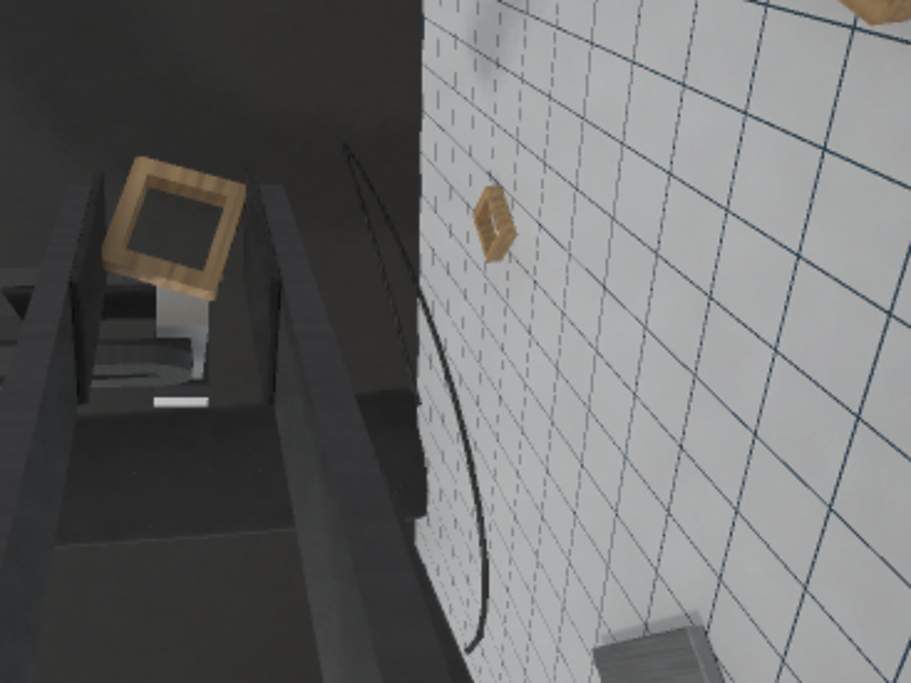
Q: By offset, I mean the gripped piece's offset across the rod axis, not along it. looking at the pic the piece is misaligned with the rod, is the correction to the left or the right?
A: to the right

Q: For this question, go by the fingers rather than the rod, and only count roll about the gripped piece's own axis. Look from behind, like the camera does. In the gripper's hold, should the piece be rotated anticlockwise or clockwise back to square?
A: It should be rotated anticlockwise by 18 degrees.

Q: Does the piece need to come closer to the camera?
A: Yes.

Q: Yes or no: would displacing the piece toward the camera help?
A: Yes

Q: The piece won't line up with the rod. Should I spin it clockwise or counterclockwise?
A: Spin it 18° counterclockwise.

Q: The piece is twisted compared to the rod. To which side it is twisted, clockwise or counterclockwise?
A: Clockwise

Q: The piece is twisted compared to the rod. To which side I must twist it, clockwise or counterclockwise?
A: Counterclockwise
